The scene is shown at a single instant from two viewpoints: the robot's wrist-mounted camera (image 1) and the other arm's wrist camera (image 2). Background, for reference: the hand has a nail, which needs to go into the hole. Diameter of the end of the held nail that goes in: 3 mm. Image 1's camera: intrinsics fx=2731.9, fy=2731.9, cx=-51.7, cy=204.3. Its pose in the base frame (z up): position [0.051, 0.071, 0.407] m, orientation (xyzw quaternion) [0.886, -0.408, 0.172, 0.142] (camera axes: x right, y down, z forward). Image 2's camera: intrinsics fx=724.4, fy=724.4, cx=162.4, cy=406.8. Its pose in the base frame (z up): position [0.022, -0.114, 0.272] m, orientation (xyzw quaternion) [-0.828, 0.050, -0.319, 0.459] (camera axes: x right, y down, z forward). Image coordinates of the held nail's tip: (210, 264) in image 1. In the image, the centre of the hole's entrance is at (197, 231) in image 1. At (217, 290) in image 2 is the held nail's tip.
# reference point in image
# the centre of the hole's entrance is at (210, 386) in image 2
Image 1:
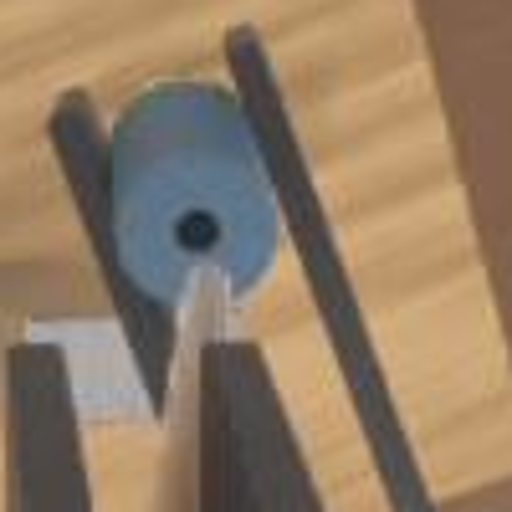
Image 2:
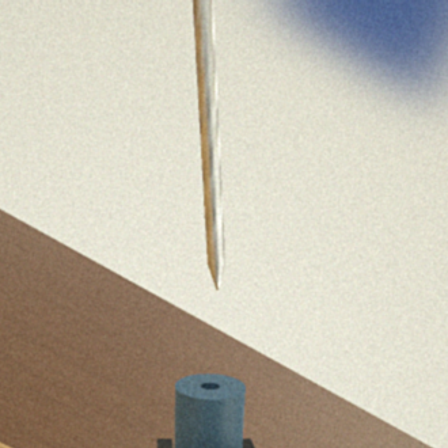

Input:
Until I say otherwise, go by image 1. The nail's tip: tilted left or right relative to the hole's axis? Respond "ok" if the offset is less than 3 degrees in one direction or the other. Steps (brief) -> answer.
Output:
Tip at (210, 264)
30 mm back along its center line: (189, 414)
If it were straight, that would be at (237, 414)
The difference has a component of 46.7 px left
At about 17.19 px/mm, that's 46.7 / 17.19 = 2.7 mm
Its back end leans asin(2.7 / 30) = 5° that way, so its tip points right
Answer: Right
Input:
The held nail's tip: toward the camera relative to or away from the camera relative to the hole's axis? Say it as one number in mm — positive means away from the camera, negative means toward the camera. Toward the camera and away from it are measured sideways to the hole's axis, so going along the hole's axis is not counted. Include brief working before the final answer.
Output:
Image 1: tip at (210, 264), hole at (197, 231)
Image 2: tip at (217, 290), hole at (210, 386)
Let g be the gap along the axis, d the offset away from image 1's camera, and s the offset to the right in image 1
s ≈ 0.5 mm
In image 1 it looks 2.4 mm out along the axis: 0.28 g + 0.96 d = 2.4
In image 2 it looks 16.0 mm out along the axis: 0.93 g - 0.37 d - 0.03 s = 16.0
Solving: g = 16.3 mm, d = -2.3 mm
Answer: -2.3
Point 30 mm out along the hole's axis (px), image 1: (220, 362)
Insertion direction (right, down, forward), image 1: [0.04, -0.27, 0.96]
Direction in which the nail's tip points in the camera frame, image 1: [0.13, -0.27, 0.95]
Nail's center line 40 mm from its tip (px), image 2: (203, 21)
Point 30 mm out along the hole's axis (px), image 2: (216, 208)
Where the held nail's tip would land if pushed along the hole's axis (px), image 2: (214, 381)
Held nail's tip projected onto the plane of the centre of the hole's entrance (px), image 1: (198, 201)
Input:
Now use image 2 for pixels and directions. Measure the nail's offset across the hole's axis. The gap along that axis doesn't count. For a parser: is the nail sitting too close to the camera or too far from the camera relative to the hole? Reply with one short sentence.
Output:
It is too far from the camera.
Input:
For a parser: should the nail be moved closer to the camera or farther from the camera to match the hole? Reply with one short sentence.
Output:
It should be moved closer to the camera.
